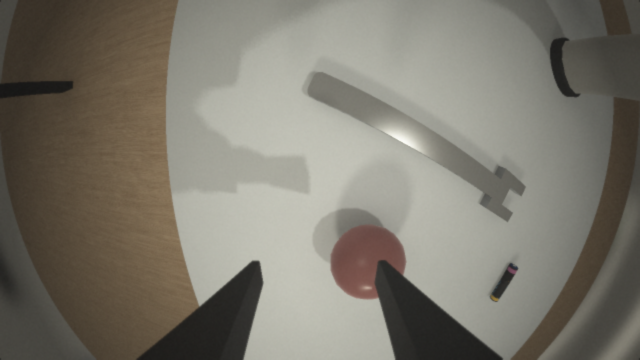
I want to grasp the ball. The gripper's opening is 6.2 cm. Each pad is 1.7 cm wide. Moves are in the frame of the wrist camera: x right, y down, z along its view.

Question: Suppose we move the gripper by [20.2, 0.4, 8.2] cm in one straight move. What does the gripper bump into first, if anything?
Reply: Nothing

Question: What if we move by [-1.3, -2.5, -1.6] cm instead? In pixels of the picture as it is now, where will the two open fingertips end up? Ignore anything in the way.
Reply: [224, 233] and [359, 235]

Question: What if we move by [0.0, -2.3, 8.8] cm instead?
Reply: [284, 210] and [353, 210]

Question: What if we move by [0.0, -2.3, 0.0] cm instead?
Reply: [259, 231] and [378, 231]

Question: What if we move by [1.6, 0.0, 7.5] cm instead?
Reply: [301, 238] and [373, 237]

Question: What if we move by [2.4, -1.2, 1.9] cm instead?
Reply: [307, 243] and [406, 239]

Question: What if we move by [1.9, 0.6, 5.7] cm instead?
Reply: [304, 251] and [382, 249]

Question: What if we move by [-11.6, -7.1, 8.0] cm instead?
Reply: [172, 158] and [225, 155]

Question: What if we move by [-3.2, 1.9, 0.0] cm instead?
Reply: [213, 294] and [317, 302]
